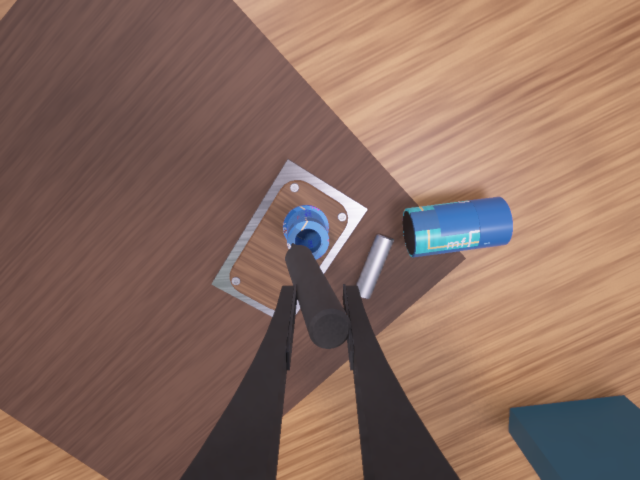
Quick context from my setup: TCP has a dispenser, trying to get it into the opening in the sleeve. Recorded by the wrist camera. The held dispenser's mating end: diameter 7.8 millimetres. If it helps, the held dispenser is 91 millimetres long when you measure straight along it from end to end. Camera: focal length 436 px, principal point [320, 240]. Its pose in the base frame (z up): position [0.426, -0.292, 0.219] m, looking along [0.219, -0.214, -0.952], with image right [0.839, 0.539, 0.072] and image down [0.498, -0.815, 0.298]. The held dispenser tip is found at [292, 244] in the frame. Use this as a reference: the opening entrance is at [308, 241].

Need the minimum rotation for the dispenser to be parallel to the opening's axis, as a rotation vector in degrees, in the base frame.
[6, -3, 0]
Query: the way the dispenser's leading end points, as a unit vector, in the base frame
[-0.05, -0.10, -0.99]
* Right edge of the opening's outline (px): [321, 240]
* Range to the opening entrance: 20.5 cm
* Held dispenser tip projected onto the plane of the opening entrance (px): [292, 241]
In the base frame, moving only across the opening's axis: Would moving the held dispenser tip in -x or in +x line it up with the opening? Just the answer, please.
+x
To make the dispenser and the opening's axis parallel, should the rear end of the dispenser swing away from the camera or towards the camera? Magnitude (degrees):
Away, 3°
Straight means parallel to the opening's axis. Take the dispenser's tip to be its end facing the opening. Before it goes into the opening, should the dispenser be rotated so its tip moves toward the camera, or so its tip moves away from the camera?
It should be rotated so its tip moves toward the camera.
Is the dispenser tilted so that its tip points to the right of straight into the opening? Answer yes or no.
no
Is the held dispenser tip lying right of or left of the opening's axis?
Left
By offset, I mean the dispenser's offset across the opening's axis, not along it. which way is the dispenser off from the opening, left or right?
left
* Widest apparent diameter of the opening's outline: 27 px
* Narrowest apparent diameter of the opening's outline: 25 px
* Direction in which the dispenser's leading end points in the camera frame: [-0.17, -0.24, 0.96]
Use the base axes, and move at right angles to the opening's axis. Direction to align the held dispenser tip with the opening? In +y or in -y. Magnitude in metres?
+y, 0.004 m
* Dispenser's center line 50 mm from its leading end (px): [308, 279]
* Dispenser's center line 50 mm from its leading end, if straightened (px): [294, 288]
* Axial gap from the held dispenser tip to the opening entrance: 0.005 m
